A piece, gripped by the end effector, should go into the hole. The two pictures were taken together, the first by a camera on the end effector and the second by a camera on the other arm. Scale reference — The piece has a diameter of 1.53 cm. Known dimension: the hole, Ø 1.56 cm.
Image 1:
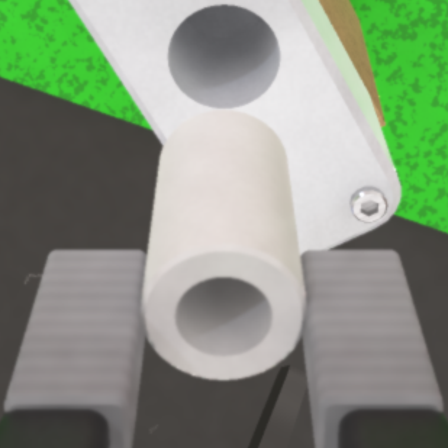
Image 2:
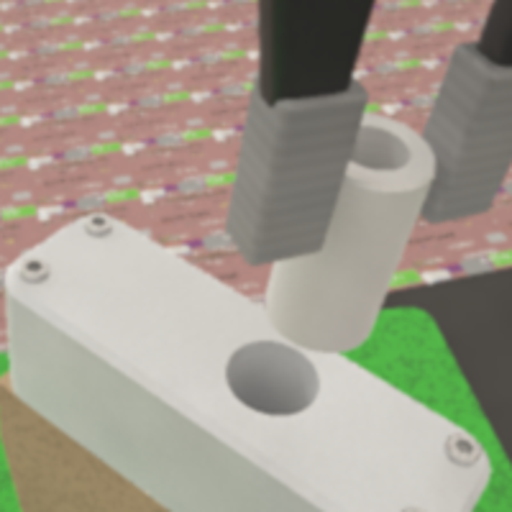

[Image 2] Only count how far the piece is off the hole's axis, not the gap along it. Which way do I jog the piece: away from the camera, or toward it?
away
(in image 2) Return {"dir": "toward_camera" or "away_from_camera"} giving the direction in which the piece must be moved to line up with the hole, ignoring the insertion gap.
{"dir": "away_from_camera"}
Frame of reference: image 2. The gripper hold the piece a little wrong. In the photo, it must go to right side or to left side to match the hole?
Left side
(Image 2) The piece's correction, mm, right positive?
-3.6 mm
